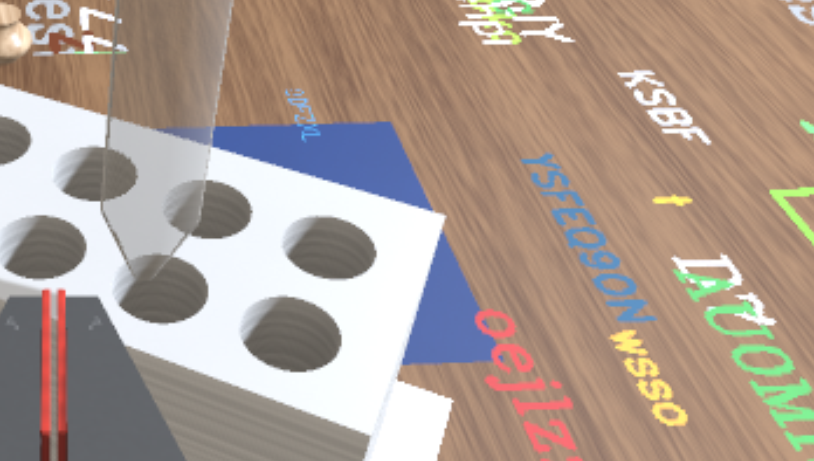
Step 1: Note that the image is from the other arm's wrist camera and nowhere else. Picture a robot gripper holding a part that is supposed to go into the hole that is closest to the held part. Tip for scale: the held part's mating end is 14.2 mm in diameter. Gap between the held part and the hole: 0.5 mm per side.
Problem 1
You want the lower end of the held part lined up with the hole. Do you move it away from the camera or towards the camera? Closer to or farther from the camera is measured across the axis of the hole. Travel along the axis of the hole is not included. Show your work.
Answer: Tip at (143, 272), hole at (159, 287)
Gap along the axis ≈ 7.6 mm
Pushed straight in, it lands at (140, 308)
Its miss has a component of 22.1 px towards the camera
Scale that way ≈ 4.64 px/mm
Offset = 22.1 / 4.64 = 4.8 mm
Final answer: away
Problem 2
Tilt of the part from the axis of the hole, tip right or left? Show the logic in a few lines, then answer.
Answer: Tip at (143, 272)
30 mm back along its center line: (161, 111)
If it were straight, that would be at (155, 110)
The difference has a component of 6.1 px right
At about 7.61 px/mm, that's 6.1 / 7.61 = 0.8 mm
Its upper end leans asin(0.8 / 30) = 2° that way, so its tip points left
Final answer: left
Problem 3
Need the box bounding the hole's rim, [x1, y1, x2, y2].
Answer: [111, 254, 208, 323]
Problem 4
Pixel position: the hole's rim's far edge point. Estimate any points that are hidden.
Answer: (162, 254)
